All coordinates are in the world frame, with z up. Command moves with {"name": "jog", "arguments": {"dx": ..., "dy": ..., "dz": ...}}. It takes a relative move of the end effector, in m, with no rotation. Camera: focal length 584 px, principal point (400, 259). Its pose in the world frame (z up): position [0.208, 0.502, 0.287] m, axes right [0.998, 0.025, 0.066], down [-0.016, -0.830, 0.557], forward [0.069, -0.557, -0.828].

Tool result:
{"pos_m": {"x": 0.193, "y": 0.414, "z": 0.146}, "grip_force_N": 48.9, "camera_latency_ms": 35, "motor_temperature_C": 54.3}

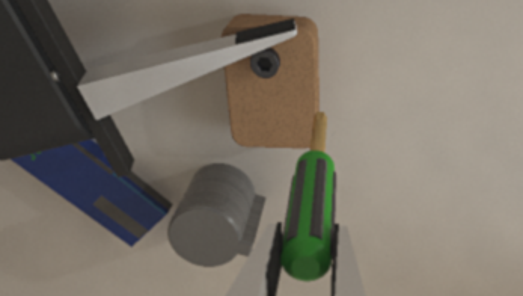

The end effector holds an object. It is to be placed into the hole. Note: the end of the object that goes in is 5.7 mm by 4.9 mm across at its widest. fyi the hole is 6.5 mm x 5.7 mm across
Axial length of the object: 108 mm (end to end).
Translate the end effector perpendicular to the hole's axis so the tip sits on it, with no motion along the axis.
{"name": "jog", "arguments": {"dx": -0.024, "dy": 0.015, "dz": 0.000}}
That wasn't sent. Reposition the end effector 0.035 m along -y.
{"name": "jog", "arguments": {"dx": 0.000, "dy": -0.035, "dz": 0.000}}
